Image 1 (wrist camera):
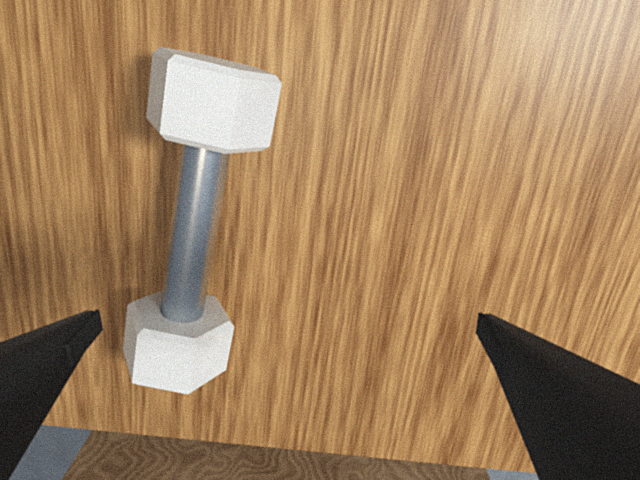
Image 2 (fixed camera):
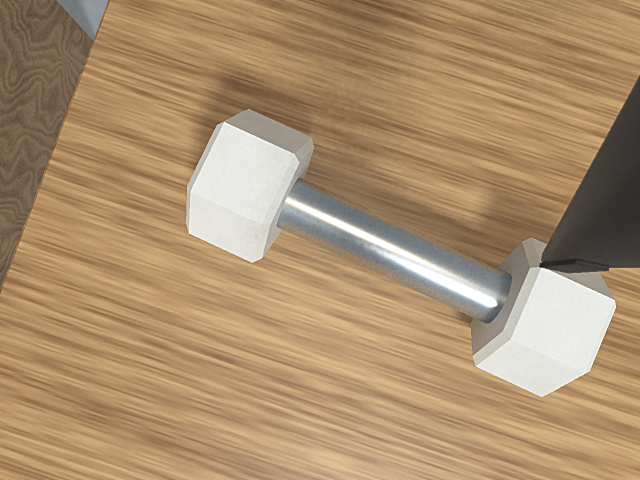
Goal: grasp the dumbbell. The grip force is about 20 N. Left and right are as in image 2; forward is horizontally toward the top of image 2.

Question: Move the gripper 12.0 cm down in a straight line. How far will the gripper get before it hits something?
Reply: About 11.4 cm
